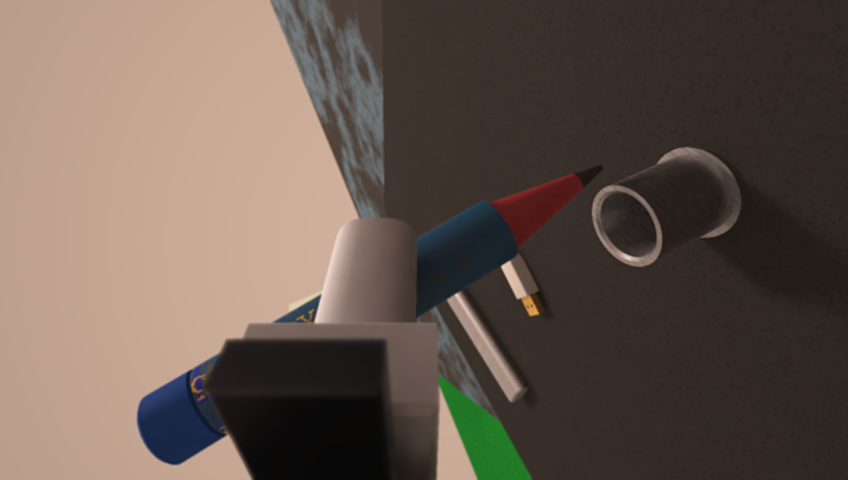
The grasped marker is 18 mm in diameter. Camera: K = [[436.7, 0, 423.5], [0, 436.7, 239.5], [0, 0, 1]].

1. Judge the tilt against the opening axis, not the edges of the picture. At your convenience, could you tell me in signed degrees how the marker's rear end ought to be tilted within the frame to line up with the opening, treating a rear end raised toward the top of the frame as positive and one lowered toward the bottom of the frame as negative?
+7°
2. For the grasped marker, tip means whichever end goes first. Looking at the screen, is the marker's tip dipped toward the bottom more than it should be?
No
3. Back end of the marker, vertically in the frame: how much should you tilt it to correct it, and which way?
7°, up
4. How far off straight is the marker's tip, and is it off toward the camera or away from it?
7°, toward the camera
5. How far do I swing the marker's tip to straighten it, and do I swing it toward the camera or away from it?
7°, away from the camera
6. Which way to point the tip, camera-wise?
Away from the camera.
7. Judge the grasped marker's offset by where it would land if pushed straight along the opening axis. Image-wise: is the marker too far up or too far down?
Too far up
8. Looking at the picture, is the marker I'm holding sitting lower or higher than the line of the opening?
higher
